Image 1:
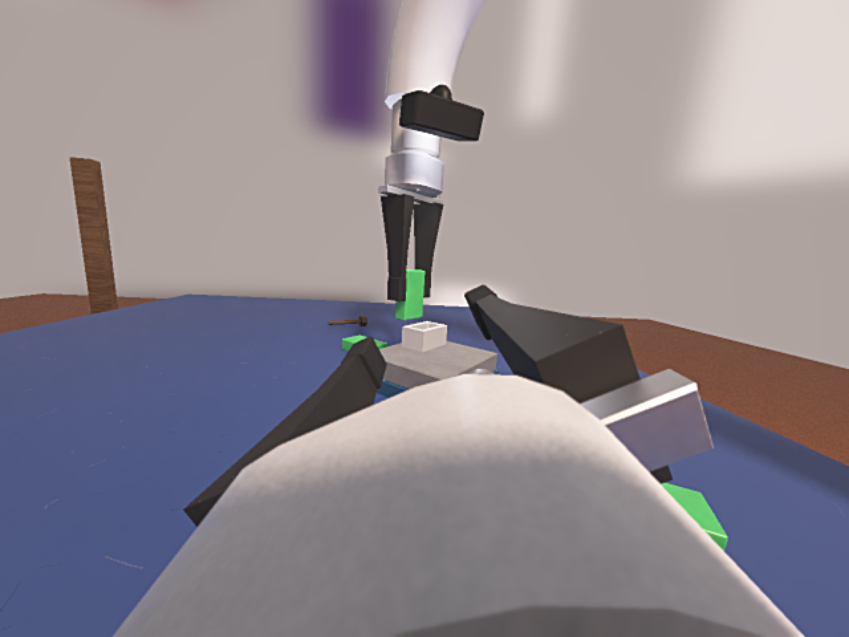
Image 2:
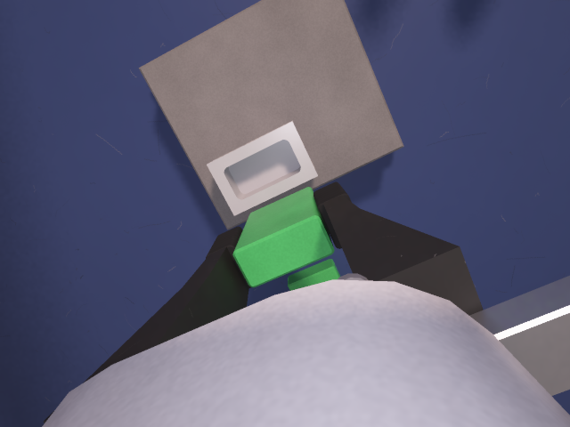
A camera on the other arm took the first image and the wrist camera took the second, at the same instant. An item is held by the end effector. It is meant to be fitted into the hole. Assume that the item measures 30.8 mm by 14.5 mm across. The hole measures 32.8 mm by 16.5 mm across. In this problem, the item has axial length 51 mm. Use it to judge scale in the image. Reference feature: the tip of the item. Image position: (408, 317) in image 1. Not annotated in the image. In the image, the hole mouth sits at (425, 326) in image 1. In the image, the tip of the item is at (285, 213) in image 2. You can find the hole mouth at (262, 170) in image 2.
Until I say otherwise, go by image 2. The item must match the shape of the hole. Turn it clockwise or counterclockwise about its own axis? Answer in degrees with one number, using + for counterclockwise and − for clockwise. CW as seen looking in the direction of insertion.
+1
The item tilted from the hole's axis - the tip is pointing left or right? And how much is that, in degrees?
0 degrees
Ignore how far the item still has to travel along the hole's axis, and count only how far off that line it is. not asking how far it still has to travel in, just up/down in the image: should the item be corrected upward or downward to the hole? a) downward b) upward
b
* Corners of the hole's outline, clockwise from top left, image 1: (409, 326), (428, 322), (440, 325), (422, 329)
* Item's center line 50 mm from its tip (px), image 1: (411, 270)
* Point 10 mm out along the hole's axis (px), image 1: (426, 316)
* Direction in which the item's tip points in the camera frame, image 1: [-0.06, 0.98, 0.19]
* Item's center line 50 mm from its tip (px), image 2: (283, 252)
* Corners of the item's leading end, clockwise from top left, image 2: (250, 214), (309, 187), (321, 213), (263, 238)
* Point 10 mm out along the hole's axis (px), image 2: (260, 173)
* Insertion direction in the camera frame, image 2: [0.02, -0.25, 0.97]
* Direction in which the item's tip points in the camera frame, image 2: [0.02, -0.25, 0.97]
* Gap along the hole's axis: 6 mm
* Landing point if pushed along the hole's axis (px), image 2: (286, 210)
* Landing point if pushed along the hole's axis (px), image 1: (408, 322)
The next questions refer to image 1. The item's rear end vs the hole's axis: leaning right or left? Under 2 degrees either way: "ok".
ok
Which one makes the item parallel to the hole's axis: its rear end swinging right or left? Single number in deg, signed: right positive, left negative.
0
